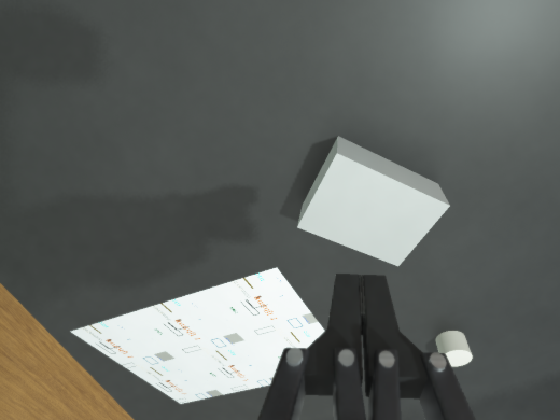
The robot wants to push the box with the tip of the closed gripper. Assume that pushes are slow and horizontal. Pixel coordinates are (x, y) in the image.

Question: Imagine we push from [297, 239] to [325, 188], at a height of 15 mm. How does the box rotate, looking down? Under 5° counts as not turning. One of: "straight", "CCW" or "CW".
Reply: CW
